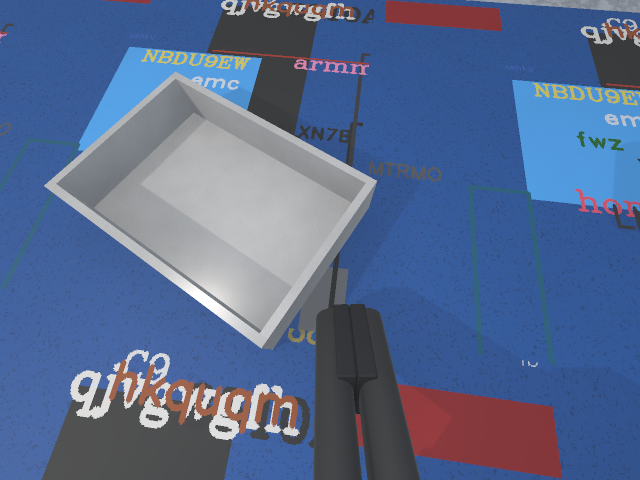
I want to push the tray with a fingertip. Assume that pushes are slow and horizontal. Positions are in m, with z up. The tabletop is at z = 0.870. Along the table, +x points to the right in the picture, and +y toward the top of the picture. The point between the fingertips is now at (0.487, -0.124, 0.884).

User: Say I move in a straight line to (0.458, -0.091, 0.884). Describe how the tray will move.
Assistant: It slides along with almost no turn.
